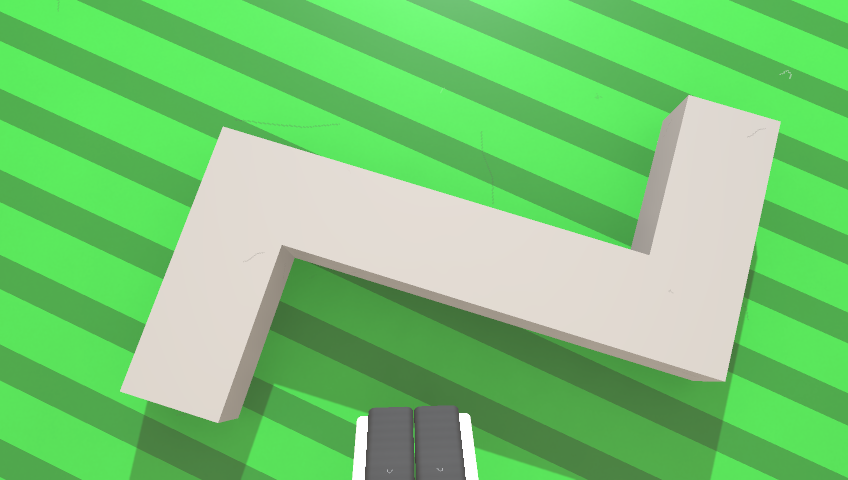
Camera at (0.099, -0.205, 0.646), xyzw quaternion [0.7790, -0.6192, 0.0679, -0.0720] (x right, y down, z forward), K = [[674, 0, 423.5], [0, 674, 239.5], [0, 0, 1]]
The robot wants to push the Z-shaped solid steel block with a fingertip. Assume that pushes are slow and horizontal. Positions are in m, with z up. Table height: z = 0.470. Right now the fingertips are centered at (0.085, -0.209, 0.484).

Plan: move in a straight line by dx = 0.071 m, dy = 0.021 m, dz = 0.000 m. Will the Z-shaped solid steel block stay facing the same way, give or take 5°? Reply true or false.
false
